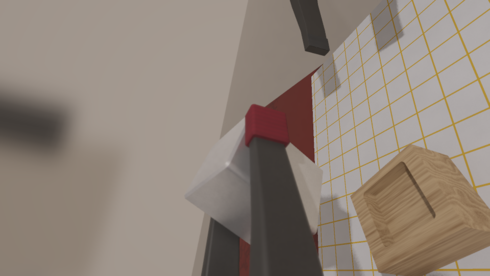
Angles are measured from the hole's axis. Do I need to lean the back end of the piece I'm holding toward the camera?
No.
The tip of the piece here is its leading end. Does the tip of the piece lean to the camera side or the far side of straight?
It leans to the far side, by 3°.
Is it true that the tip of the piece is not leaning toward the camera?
Yes
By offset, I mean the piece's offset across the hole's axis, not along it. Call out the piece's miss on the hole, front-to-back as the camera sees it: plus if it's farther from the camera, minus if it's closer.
-4.7 mm
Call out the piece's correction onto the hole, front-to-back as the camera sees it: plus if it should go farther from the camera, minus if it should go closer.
+4.7 mm
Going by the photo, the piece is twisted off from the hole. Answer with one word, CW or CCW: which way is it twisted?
CW
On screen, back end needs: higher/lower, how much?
Lower, 24°
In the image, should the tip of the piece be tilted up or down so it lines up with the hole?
up
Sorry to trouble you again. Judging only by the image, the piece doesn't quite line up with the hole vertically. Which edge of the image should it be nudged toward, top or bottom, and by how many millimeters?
Top, 16.4 mm
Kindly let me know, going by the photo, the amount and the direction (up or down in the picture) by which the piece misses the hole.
Down, 16.4 mm
